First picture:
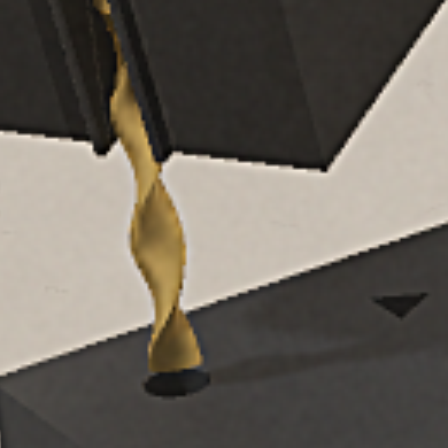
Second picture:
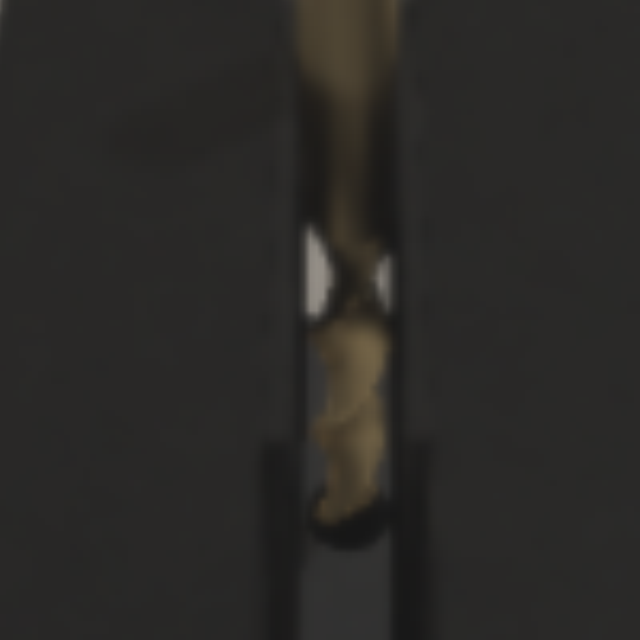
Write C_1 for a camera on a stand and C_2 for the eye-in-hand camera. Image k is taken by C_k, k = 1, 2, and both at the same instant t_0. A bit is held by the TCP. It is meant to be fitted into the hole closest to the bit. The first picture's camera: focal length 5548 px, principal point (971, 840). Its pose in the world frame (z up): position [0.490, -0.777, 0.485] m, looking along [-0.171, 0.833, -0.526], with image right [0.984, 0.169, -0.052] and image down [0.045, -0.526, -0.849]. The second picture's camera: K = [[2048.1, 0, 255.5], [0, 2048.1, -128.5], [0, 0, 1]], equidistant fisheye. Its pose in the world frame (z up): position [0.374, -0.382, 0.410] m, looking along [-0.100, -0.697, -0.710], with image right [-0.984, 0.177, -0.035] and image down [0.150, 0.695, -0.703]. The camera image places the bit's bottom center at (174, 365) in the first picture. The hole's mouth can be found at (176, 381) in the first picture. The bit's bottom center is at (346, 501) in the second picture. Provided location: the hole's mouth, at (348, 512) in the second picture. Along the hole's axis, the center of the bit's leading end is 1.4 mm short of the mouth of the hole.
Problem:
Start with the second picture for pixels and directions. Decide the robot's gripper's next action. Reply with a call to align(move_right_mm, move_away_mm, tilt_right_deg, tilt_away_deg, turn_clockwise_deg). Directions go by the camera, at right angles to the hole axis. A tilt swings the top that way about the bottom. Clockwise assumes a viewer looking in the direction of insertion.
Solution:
align(0.1, -0.1, 0, 0, 0)
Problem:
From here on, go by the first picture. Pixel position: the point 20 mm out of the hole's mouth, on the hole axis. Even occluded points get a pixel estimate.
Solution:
(140, 128)
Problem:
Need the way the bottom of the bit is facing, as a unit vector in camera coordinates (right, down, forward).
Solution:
[0.05, 0.85, 0.53]
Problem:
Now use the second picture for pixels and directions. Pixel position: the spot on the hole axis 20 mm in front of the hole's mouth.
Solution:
(349, 329)
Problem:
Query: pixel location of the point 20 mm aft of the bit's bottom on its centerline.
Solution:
(347, 311)
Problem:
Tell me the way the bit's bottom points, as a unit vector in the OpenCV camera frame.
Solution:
[0.03, 0.71, 0.71]
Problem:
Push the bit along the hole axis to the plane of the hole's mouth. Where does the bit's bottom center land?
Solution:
(346, 511)
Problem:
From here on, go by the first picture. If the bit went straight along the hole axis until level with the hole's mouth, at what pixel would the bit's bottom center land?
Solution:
(177, 382)
